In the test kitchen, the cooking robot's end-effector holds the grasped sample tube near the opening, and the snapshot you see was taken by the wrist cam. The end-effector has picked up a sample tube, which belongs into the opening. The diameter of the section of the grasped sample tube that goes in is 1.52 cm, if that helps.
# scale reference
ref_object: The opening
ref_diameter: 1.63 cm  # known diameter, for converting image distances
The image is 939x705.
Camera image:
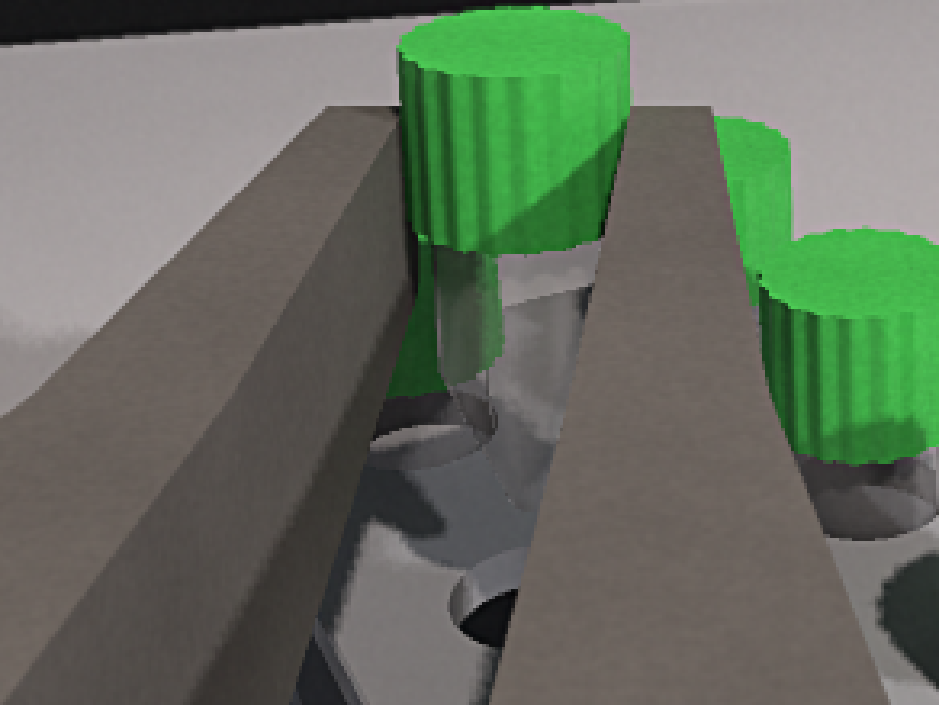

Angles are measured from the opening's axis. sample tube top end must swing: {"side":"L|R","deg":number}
{"side":"L","deg":2.3}

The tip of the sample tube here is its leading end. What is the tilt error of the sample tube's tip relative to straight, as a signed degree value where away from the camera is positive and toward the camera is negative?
-1.9°
